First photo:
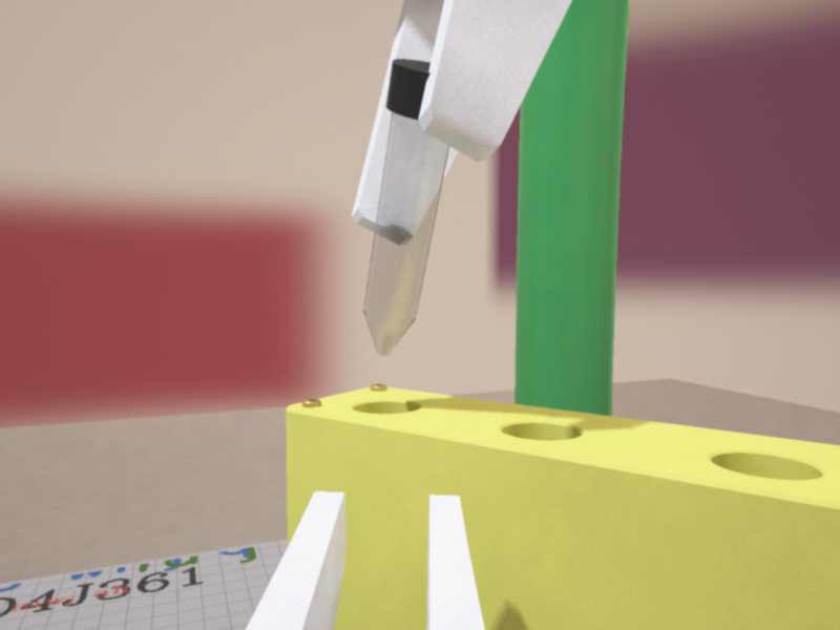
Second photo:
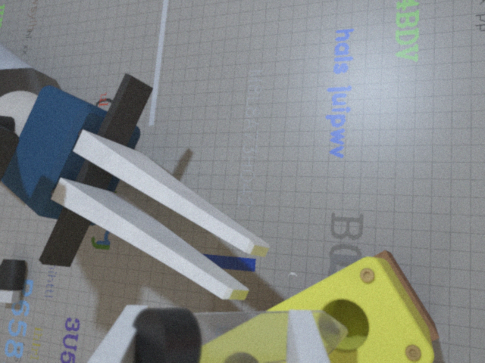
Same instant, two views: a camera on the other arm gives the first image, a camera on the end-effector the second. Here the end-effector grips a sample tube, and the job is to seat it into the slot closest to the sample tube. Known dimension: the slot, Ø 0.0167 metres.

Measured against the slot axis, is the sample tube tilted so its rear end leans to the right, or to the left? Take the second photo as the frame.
Left

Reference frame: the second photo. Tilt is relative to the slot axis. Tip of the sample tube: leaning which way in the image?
Right

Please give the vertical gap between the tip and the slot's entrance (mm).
13.2

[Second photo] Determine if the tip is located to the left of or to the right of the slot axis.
Right

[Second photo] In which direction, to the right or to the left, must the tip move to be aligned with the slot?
Left

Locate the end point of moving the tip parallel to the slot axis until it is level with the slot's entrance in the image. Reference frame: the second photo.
[349, 325]

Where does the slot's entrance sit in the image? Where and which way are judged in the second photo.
[343, 325]

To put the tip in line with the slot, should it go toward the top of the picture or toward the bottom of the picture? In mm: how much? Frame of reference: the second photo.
0.1 mm up

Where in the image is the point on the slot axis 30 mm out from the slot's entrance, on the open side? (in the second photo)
[326, 339]

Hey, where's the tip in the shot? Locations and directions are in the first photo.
[383, 352]

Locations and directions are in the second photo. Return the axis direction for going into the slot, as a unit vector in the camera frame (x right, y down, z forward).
[0.36, 0.17, 0.92]

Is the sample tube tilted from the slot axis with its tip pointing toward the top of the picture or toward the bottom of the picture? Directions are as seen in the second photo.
Down

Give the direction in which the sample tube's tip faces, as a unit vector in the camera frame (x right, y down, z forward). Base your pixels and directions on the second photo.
[0.75, 0.17, 0.64]

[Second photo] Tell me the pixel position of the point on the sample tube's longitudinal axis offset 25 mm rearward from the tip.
[286, 335]

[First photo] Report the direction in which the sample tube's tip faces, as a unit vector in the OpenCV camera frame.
[-0.17, 0.85, 0.49]

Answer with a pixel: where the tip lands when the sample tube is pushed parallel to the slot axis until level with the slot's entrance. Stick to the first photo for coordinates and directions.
[383, 404]

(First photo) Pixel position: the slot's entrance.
[386, 406]

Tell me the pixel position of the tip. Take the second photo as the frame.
[343, 331]

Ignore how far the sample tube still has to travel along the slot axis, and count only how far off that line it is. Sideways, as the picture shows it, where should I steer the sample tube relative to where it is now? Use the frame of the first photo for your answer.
Further right

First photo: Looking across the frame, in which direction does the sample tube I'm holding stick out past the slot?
To the left.
